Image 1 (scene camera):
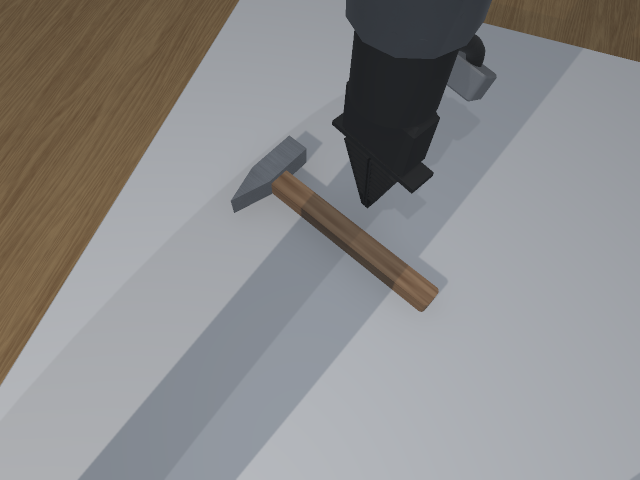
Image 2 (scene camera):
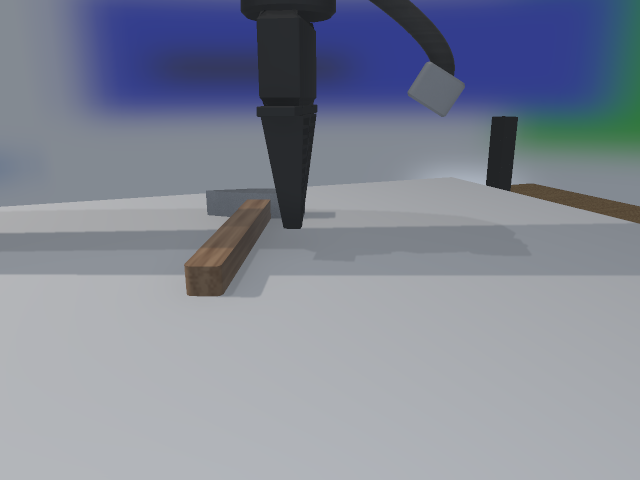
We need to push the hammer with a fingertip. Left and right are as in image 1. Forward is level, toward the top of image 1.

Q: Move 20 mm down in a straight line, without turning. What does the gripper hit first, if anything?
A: The table
